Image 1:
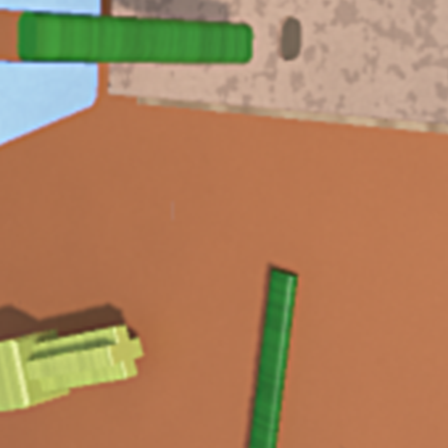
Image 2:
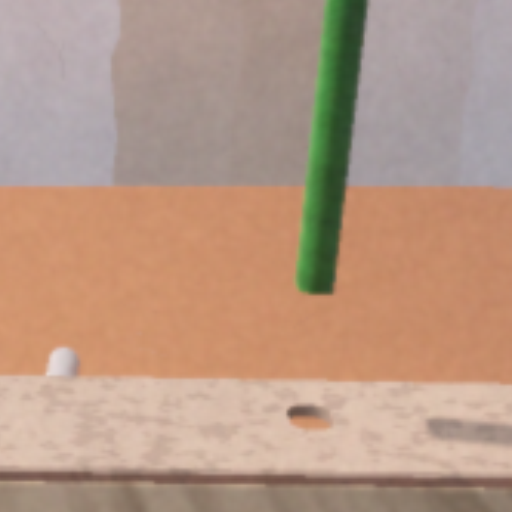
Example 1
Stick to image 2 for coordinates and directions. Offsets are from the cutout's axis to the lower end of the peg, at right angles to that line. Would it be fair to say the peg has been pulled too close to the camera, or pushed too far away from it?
pushed
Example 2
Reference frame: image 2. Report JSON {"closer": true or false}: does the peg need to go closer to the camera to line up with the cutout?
{"closer": true}
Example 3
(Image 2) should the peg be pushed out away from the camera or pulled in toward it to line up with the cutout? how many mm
pulled in toward the camera, 1.2 mm
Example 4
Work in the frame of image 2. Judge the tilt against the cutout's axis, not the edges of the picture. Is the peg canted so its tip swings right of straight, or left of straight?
Left
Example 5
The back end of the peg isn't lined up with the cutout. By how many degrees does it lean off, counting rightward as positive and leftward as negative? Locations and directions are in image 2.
+2.8°
